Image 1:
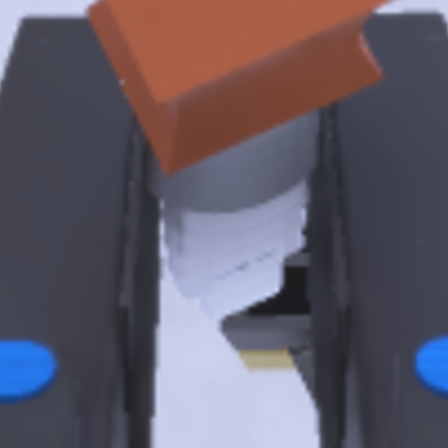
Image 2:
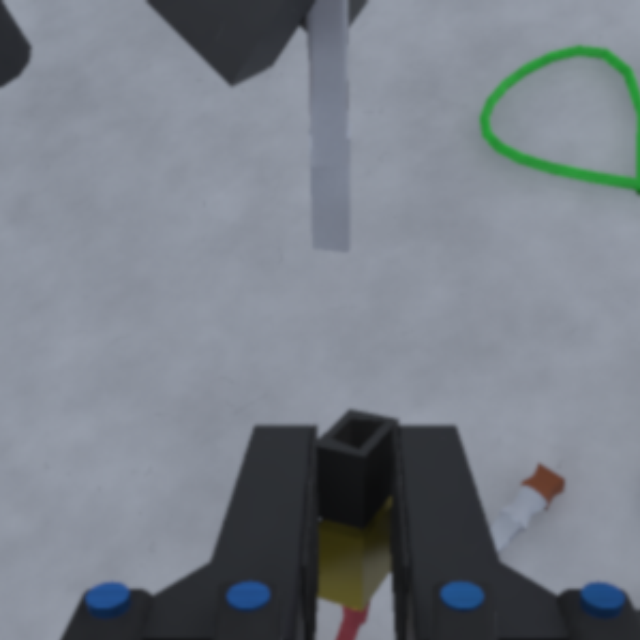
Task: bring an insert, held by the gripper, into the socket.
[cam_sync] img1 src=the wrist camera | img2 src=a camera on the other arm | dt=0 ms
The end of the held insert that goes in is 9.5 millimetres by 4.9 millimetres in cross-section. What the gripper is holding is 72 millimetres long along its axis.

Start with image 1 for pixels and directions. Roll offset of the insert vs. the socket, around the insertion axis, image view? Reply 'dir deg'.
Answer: ccw 25

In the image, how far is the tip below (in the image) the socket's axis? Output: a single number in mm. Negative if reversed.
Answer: 5

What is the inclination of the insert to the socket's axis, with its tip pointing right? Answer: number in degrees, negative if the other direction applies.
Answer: -7

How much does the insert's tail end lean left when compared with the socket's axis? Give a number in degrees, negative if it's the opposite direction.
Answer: -7

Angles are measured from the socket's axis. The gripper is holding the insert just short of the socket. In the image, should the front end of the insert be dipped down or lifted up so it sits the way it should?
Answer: up

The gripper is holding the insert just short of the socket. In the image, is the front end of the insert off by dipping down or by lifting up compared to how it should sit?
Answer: down

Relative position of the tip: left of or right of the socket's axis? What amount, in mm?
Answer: Left, 2 mm

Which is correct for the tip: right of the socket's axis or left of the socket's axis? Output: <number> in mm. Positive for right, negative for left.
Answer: -2
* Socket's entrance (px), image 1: (280, 291)
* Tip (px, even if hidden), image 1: (235, 284)
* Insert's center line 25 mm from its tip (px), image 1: (234, 204)
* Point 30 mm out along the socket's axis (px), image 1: (248, 228)
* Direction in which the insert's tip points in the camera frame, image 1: [0.01, 0.32, 0.95]
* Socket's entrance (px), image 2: (356, 431)
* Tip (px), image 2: (331, 238)
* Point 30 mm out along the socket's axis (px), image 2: (358, 227)
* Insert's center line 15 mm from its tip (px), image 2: (329, 122)
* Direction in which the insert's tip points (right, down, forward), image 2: [0.00, 0.76, 0.65]
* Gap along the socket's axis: 28 mm
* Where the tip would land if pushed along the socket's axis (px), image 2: (332, 421)
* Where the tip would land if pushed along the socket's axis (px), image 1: (266, 335)
